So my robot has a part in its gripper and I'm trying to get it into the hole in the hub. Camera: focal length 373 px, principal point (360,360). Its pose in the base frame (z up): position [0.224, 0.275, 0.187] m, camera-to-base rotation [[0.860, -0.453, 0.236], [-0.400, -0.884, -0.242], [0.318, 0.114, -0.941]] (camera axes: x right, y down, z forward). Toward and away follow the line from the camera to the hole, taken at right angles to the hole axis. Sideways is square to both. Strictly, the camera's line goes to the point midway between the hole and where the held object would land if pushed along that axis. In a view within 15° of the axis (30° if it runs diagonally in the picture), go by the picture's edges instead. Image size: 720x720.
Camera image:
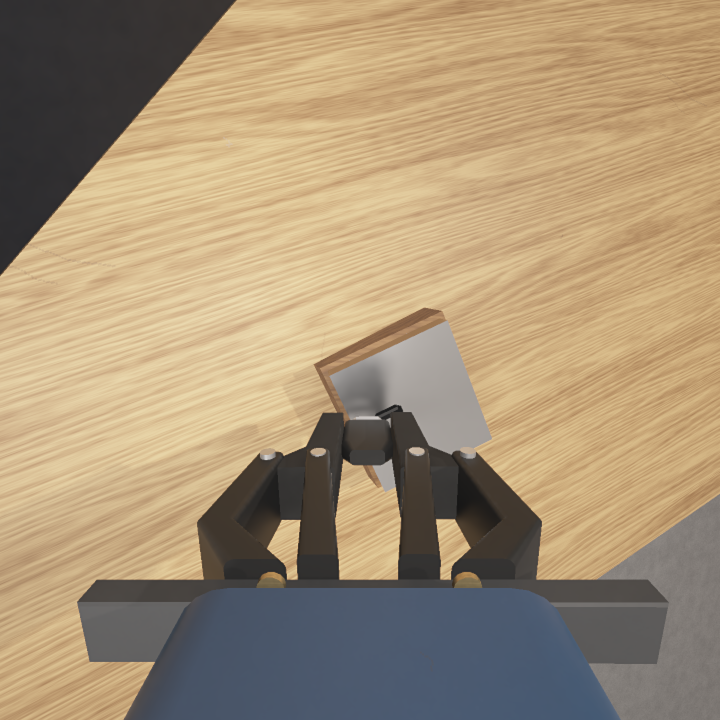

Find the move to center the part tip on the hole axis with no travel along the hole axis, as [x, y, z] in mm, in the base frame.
[10.2, -4.6, 1.9]
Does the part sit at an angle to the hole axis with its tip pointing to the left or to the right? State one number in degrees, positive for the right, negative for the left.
9
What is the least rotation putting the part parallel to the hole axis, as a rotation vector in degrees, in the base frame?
[3, 9, 1]
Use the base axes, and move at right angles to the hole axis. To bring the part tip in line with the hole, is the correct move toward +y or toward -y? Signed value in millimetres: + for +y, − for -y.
-5
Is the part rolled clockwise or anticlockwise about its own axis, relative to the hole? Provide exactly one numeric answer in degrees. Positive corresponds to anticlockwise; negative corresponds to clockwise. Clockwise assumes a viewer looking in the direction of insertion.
-23
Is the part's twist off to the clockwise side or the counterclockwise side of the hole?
clockwise
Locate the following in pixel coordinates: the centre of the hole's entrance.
(387,413)
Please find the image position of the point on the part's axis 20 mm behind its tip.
(367,440)
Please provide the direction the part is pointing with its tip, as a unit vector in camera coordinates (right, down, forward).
[0.01, -0.22, 0.98]
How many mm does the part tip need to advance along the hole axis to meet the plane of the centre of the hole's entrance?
8 mm
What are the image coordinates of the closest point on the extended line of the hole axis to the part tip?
(391,419)
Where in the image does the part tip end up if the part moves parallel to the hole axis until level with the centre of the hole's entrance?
(363,414)
